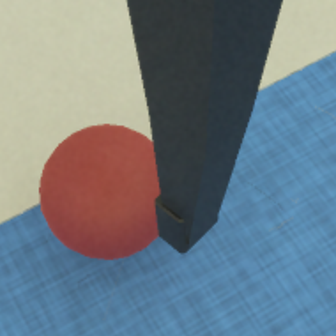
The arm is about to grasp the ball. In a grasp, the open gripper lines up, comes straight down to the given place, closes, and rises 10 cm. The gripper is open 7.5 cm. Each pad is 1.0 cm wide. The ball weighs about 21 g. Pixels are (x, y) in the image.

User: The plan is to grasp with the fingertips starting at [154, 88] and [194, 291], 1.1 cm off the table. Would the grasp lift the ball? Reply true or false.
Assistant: false
